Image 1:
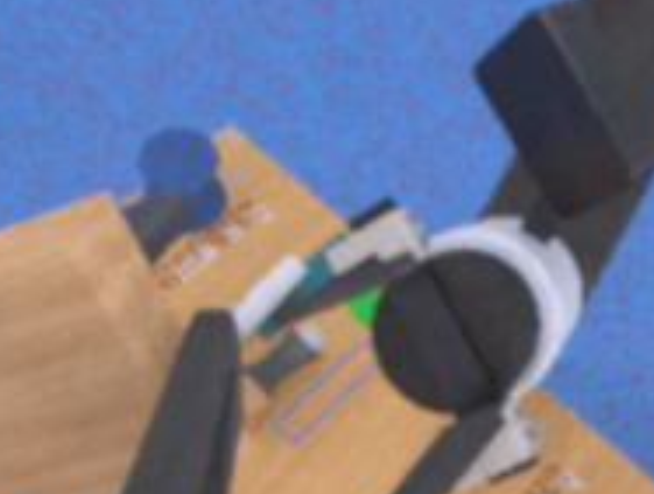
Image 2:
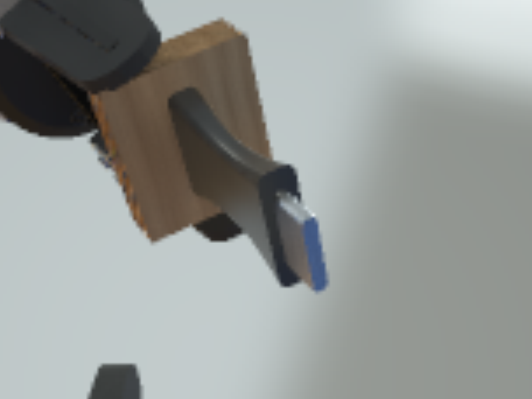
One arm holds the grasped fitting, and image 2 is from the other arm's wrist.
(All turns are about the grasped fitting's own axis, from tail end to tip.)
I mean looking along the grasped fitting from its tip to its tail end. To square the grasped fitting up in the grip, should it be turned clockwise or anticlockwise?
anticlockwise

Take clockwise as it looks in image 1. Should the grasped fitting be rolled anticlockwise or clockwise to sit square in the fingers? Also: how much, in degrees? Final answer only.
19 deg clockwise

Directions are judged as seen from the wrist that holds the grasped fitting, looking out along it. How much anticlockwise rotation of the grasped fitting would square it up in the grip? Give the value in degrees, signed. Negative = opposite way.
-19

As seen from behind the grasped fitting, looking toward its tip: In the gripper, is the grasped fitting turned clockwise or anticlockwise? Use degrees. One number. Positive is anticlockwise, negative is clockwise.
+19
